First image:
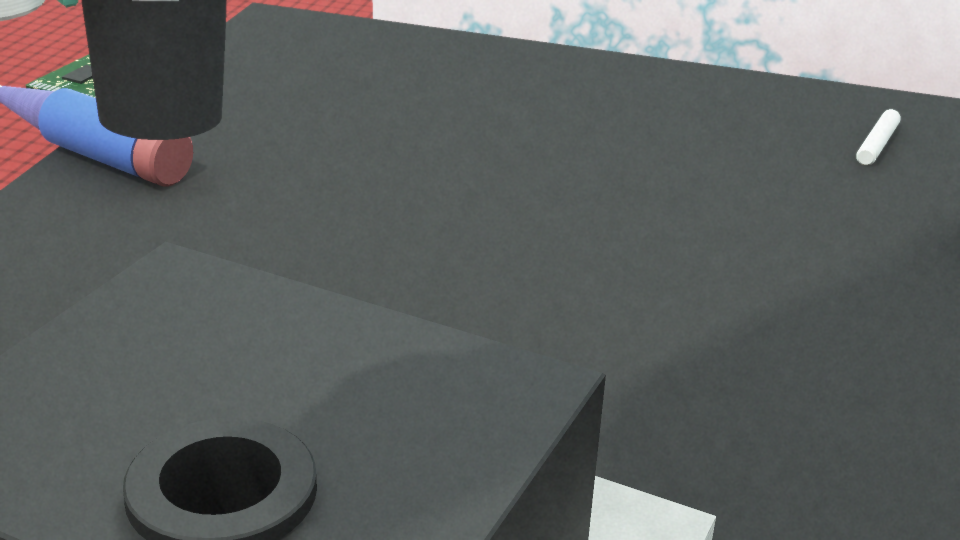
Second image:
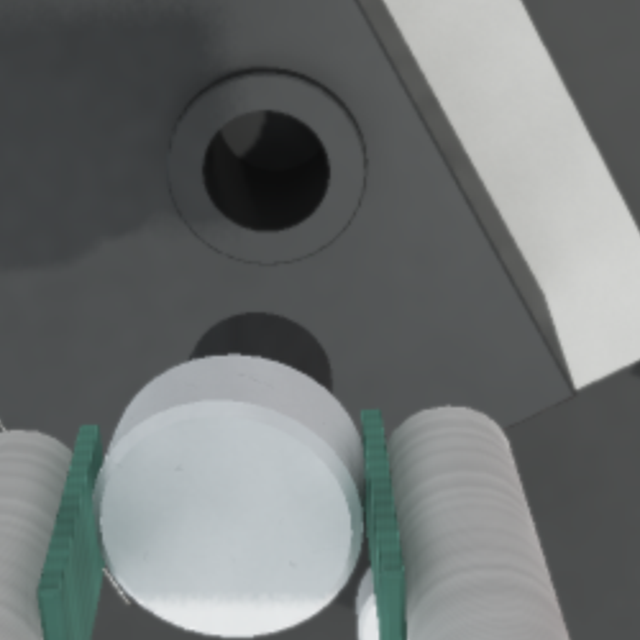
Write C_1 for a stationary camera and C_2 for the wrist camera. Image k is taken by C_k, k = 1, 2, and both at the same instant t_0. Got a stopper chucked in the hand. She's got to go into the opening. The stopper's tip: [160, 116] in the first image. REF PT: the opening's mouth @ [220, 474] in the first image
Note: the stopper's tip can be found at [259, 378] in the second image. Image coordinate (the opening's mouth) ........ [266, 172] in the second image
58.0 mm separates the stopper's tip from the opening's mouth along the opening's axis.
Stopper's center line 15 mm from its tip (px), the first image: [155, 4]
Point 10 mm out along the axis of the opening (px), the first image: [216, 421]
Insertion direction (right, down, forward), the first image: [-0.04, 0.86, 0.51]
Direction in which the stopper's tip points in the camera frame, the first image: [-0.07, 0.87, 0.48]
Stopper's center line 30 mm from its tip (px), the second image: [225, 526]
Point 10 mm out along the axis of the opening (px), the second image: [262, 194]
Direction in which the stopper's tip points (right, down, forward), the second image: [0.07, -0.38, 0.92]
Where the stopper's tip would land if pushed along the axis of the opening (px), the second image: [281, 202]
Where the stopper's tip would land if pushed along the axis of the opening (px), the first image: [195, 462]
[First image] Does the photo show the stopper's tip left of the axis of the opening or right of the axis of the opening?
Left
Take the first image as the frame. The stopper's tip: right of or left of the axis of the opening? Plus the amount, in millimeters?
Left, 3.6 mm
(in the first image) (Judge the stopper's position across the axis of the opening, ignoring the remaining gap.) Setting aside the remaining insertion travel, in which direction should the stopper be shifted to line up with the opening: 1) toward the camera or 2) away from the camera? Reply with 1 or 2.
1
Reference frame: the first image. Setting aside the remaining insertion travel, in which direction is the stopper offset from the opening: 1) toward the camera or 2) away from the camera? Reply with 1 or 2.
2
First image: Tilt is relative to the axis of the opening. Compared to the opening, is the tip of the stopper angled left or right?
Left.
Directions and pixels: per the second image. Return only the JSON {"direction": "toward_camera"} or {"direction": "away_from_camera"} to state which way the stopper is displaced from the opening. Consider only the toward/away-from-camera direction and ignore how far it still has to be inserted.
{"direction": "away_from_camera"}
